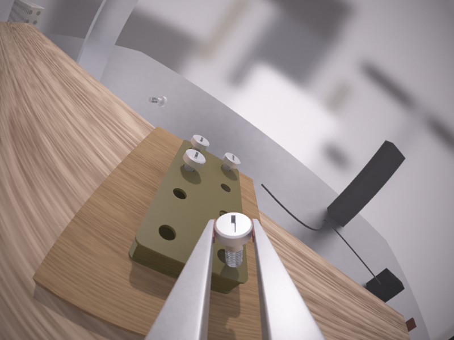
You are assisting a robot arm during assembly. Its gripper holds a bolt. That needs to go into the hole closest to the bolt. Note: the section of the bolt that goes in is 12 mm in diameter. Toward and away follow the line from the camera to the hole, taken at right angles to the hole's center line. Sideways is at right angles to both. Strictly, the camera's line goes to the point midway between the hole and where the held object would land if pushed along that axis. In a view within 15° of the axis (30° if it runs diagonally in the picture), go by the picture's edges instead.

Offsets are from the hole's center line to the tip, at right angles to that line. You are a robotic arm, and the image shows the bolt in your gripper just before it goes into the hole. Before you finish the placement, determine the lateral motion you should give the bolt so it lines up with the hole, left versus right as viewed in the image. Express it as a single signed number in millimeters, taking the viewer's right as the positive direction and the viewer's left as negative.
-7.4 mm
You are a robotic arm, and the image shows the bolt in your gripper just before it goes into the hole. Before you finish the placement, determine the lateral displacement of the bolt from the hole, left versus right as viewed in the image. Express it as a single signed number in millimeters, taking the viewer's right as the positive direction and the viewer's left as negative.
+7.4 mm
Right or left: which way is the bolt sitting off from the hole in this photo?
right
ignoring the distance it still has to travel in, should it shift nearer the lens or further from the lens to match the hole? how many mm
further from the lens, 1.9 mm
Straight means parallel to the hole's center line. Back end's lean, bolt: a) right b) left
b
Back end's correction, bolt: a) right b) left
a
